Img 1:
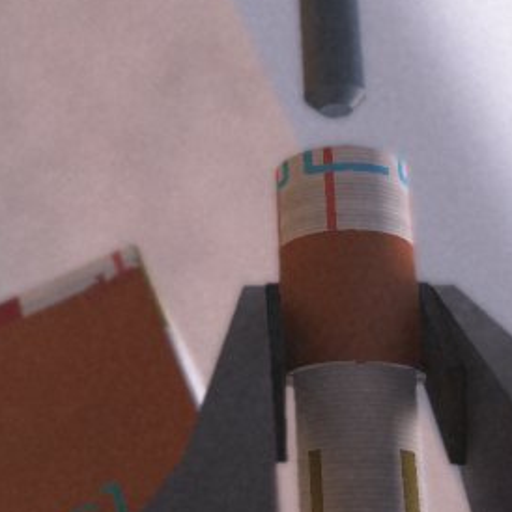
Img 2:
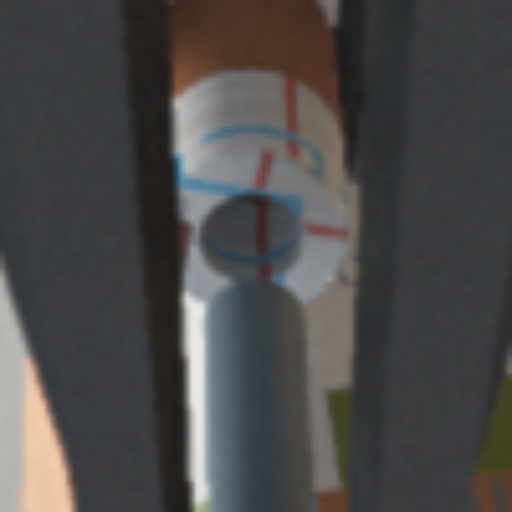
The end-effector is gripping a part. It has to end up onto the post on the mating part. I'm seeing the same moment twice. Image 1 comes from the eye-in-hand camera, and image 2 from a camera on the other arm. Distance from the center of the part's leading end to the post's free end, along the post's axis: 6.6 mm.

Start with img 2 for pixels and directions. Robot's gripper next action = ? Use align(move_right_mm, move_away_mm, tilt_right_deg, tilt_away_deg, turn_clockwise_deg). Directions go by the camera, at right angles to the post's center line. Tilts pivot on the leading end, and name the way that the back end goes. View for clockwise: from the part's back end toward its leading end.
align(0.0, 0.0, 0, 0, 0)
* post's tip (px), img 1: (336, 111)
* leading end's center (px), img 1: (340, 170)
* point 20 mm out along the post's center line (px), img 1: (348, 300)
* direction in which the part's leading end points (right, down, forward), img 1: [0.04, -0.88, 0.48]
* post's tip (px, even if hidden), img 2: (254, 305)
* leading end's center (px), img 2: (251, 239)
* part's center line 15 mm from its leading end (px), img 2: (246, 101)
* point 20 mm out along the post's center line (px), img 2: (246, 115)
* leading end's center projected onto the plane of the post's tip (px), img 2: (254, 305)
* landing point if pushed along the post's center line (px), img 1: (336, 111)
